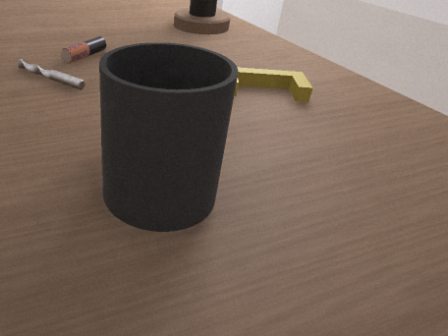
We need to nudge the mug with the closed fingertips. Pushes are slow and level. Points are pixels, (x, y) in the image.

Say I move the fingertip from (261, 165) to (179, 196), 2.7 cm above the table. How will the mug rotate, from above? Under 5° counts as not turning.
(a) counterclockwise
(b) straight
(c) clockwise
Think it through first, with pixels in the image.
In the image, it goes mostly left.
The center of mass is at (157, 138). Projected to the push's height, it's at (156, 155).
The push's line passes below the center of mass.
Pushing left, below the center of mass, turns it clockwise.
Answer: c
